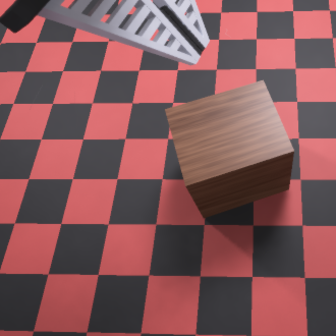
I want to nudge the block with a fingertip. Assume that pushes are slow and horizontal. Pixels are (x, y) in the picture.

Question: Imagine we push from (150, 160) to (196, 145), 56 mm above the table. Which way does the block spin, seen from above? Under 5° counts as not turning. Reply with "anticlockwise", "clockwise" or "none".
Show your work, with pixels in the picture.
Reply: In the picture, it goes mostly right.
The center of mass is at (231, 152). Projected to the push's height, it's at (228, 135).
The push's line passes through the center of mass.
Pushing right, through the center of mass, slides it with almost no turn.
Answer: none
